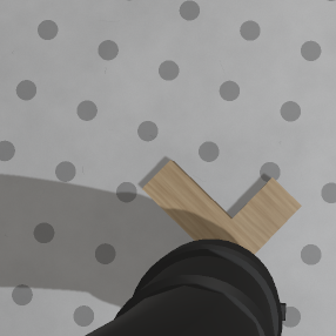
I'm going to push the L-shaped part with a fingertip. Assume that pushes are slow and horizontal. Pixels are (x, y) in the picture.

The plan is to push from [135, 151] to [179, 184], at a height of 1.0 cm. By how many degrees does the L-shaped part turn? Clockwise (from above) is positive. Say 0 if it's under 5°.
0
